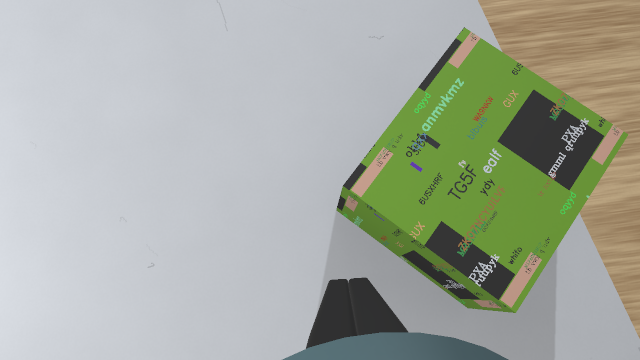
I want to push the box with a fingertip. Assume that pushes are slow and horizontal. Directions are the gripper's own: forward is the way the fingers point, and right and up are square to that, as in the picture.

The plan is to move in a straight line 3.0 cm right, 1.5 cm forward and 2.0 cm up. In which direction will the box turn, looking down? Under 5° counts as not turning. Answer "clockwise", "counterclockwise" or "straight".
straight

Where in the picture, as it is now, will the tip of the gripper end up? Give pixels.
(440, 197)
